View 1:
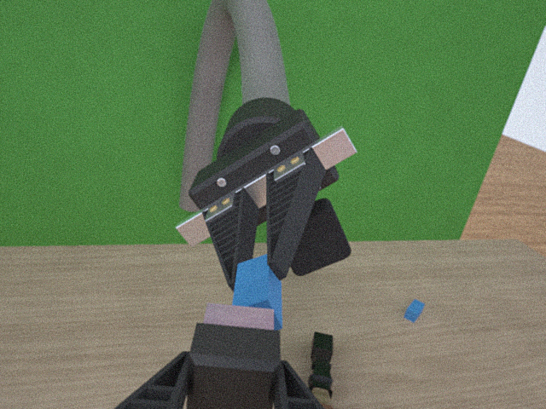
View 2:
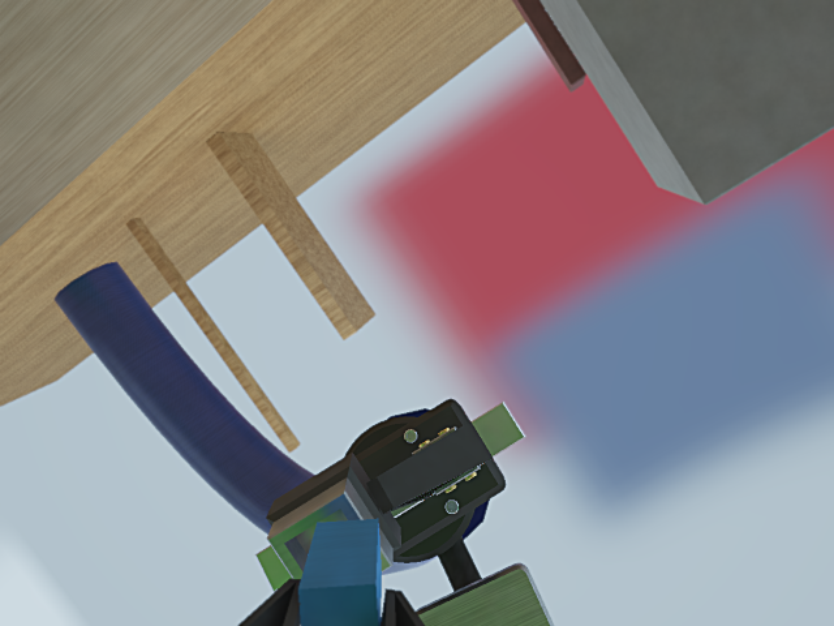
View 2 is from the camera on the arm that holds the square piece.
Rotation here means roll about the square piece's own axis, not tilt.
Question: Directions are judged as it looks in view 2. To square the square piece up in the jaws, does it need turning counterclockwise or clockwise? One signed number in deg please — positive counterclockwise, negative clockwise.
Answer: -11

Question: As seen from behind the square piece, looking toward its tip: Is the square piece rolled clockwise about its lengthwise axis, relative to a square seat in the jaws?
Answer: No

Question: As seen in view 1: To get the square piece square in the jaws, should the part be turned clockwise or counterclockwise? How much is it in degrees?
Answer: 11 deg counterclockwise

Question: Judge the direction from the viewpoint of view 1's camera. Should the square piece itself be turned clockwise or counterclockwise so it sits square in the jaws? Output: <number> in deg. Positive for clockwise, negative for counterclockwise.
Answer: -11
